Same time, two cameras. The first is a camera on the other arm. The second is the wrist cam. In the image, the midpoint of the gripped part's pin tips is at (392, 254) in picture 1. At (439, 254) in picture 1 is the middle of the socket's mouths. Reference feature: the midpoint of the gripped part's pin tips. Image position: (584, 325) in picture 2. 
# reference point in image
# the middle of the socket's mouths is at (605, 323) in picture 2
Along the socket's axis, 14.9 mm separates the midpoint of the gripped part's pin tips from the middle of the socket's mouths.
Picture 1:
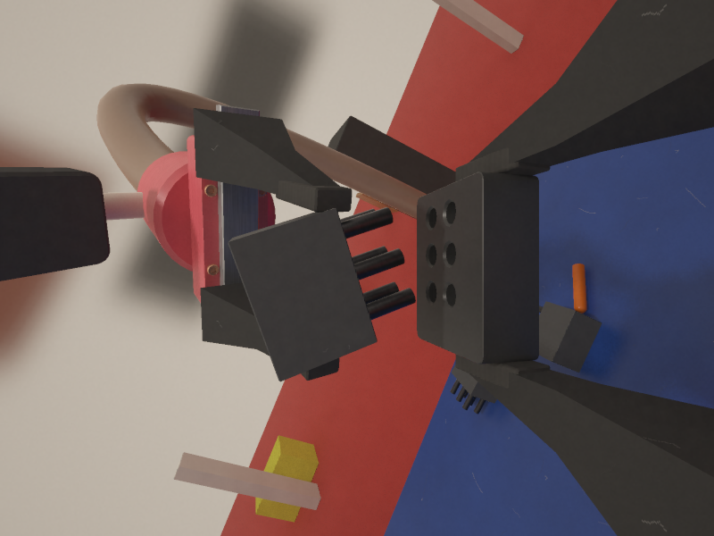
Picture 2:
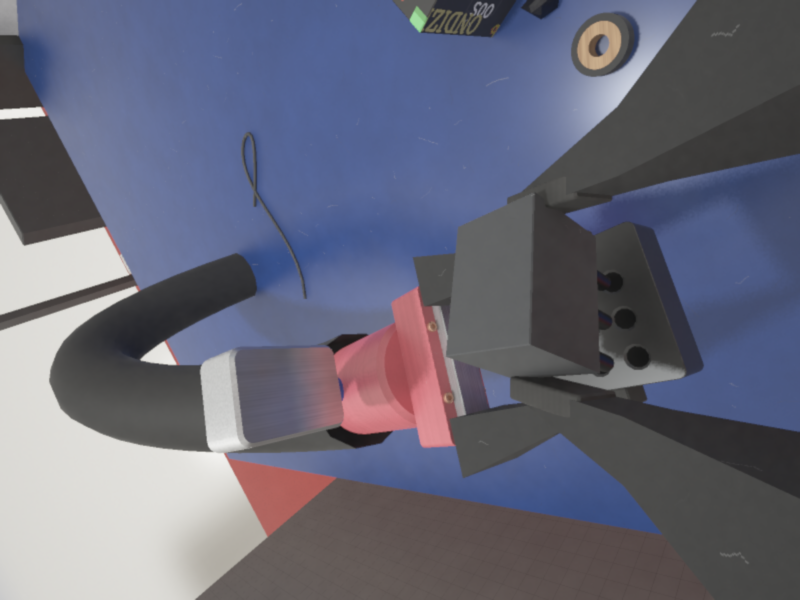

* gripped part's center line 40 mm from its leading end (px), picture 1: (262, 301)
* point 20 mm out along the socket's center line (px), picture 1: (377, 254)
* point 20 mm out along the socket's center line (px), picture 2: (574, 326)
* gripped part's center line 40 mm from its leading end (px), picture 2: (495, 280)
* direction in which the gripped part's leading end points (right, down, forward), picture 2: [0.78, 0.31, 0.54]
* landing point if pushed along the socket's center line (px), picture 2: (607, 323)
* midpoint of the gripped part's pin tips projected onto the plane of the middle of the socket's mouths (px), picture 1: (438, 254)
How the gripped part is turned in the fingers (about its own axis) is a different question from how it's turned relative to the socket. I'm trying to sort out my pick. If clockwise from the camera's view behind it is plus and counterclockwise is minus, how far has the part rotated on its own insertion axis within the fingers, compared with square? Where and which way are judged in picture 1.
-11°
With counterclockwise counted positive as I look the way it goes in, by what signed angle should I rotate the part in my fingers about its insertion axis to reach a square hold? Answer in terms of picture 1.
-11°
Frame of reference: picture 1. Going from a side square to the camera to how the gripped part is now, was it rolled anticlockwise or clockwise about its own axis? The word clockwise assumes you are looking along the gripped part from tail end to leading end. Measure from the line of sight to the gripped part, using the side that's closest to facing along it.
clockwise
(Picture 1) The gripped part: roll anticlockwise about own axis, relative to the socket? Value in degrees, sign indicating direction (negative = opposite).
-7
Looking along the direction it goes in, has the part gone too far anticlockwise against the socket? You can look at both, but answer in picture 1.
No
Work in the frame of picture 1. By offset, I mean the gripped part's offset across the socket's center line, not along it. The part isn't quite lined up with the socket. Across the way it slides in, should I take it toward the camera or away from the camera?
toward
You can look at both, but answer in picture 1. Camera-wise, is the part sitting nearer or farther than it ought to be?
farther
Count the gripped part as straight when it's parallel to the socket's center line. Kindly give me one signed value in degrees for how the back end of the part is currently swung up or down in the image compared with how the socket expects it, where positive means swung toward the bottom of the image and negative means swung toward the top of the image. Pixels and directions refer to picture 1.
+19°
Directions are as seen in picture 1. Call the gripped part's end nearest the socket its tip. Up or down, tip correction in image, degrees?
Down 19°
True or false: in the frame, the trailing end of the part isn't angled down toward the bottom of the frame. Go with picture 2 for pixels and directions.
True
